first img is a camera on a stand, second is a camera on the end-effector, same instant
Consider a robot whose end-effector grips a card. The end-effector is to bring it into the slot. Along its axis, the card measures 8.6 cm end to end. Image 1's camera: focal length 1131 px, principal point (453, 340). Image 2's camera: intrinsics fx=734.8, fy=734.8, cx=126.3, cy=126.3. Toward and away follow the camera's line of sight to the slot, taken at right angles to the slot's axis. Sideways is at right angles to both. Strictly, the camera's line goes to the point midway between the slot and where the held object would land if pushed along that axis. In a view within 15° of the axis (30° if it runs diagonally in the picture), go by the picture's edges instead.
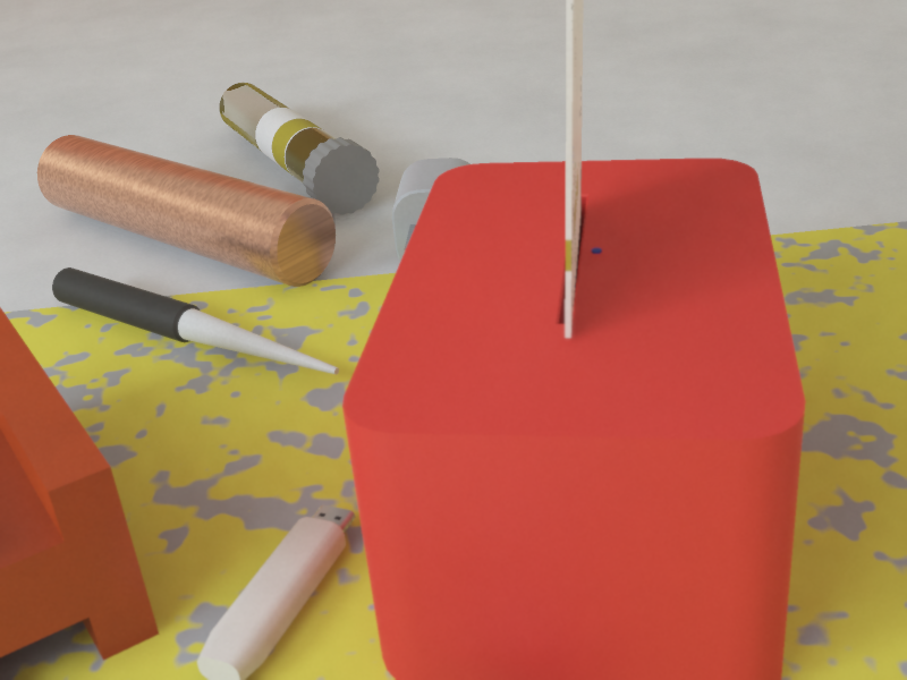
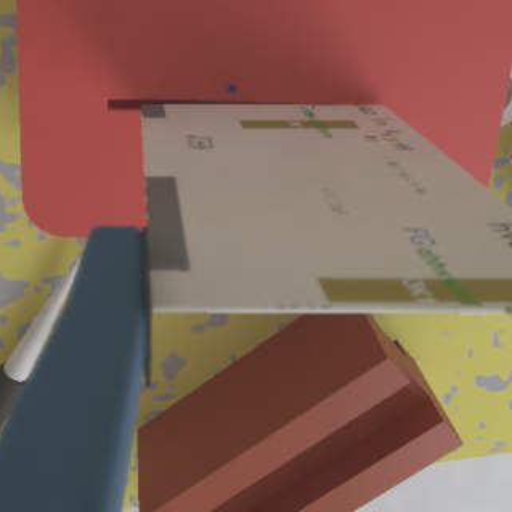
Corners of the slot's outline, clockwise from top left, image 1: (576, 195), (586, 195), (571, 322), (558, 322)

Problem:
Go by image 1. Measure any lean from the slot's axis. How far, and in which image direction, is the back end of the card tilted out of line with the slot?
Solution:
2° to the right

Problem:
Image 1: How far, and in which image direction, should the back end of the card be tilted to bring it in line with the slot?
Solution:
2° to the left
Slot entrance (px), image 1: (574, 251)
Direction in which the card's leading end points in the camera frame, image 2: [0.01, -0.29, 0.96]
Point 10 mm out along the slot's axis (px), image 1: (572, 204)
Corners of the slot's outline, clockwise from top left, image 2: (108, 99), (353, 104), (352, 114), (108, 109)
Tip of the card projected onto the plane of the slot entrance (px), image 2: (261, 105)
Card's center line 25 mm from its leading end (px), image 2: (284, 141)

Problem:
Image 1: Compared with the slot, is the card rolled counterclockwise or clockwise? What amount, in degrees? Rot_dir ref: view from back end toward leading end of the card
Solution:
1 deg counterclockwise

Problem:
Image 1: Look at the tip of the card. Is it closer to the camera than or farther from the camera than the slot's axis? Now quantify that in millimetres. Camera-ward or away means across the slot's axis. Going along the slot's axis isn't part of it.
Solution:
6.9 mm closer

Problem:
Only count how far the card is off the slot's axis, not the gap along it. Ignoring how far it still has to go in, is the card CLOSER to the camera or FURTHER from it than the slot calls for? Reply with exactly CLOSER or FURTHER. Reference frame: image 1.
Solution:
CLOSER
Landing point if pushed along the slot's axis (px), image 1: (574, 268)
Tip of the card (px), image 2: (261, 106)
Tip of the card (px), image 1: (574, 266)
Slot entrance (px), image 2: (230, 107)
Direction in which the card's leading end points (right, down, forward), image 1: [0.05, 0.87, 0.50]
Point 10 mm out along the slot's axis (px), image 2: (236, 121)
